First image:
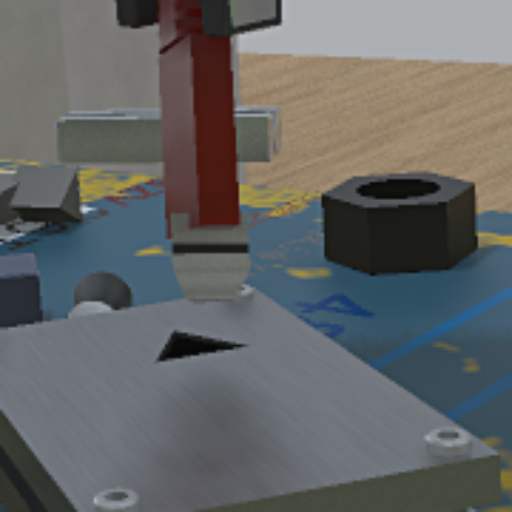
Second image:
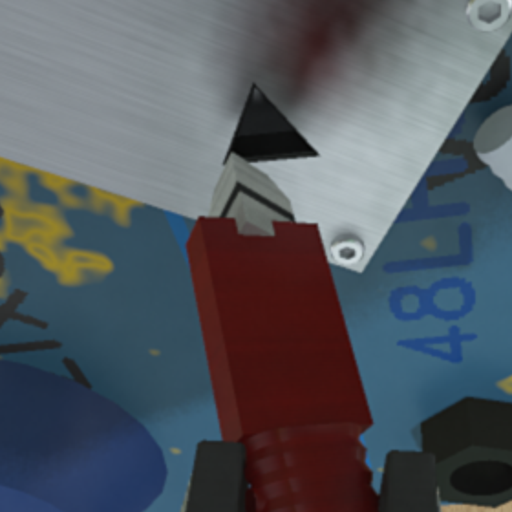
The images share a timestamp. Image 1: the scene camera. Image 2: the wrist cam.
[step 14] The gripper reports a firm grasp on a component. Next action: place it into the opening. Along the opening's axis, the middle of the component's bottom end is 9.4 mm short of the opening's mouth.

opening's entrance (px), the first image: (192, 346)
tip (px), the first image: (205, 300)
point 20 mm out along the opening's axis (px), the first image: (184, 242)
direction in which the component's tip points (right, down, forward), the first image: [0.03, 0.99, -0.14]
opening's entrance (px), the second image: (265, 136)
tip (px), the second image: (237, 171)
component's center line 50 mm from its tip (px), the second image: (304, 456)
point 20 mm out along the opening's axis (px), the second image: (254, 210)
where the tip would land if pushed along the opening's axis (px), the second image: (243, 138)
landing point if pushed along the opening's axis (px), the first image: (209, 349)
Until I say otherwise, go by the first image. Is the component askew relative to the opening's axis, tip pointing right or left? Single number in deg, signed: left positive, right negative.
+1
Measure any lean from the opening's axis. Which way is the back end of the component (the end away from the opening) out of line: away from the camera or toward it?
Away from the camera
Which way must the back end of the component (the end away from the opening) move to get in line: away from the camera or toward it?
Toward it
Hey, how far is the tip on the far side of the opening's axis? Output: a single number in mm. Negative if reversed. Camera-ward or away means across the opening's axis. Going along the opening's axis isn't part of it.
-2.5
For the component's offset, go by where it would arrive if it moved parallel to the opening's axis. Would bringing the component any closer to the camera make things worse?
Yes
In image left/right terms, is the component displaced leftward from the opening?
No
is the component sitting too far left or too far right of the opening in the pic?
too far right
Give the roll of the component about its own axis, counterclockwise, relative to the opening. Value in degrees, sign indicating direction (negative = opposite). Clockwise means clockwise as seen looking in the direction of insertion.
-1
